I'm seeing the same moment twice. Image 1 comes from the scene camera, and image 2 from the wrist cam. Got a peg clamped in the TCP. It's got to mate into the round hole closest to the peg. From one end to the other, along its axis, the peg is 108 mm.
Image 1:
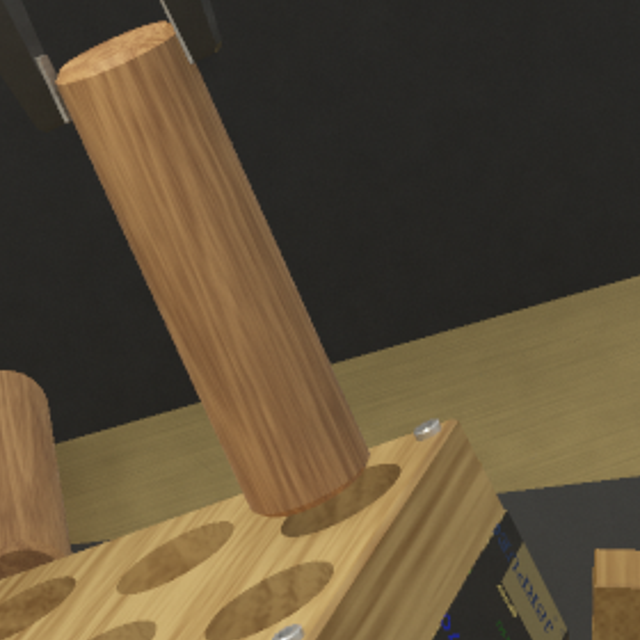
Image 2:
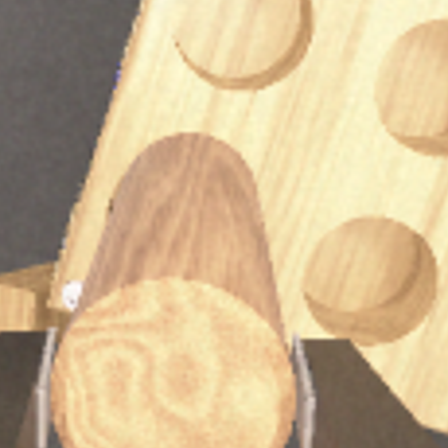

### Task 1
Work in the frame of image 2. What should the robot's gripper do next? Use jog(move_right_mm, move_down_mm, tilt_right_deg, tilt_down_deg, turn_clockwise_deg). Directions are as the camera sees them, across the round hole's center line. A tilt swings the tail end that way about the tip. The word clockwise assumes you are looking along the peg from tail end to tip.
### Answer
jog(-2.8, 6.6, 3, 1, 0)
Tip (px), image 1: (313, 487)
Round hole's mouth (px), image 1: (340, 499)
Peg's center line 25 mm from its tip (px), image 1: (268, 387)
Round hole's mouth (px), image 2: (175, 219)
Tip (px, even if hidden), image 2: (189, 198)
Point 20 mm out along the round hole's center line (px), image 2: (177, 245)
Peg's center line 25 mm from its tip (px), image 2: (186, 227)
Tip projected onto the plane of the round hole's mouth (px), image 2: (188, 190)
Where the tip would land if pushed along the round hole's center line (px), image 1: (327, 515)

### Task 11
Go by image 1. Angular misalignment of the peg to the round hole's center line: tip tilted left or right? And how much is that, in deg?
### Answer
Left, 3 degrees

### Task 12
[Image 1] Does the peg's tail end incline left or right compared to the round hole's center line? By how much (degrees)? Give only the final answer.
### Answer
Right, 3 degrees

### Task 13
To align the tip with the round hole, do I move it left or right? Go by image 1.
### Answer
Right

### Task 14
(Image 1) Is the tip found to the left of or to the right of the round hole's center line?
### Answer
Left
